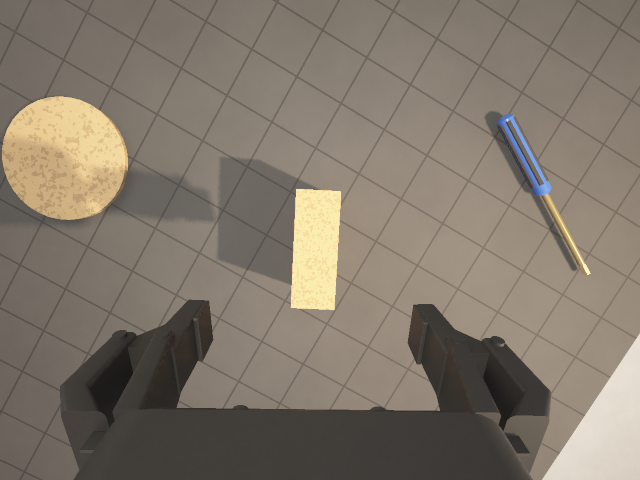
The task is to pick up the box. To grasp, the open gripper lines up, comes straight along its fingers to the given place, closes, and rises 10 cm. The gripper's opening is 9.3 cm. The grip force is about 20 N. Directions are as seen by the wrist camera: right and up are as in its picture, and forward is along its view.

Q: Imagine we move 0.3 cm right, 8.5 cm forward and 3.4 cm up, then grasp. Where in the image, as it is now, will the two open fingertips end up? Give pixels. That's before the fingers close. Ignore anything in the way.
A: (255, 244) and (380, 247)

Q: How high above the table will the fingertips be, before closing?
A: 4.1 cm

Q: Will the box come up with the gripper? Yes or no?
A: Yes

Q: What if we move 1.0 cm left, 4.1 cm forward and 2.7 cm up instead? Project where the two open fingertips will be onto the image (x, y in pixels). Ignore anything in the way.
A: (219, 256) and (374, 260)

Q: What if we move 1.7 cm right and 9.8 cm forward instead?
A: (277, 287) and (395, 289)

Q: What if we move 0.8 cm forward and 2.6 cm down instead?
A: (217, 369) and (405, 371)

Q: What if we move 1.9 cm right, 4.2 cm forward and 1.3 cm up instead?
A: (268, 280) and (421, 283)
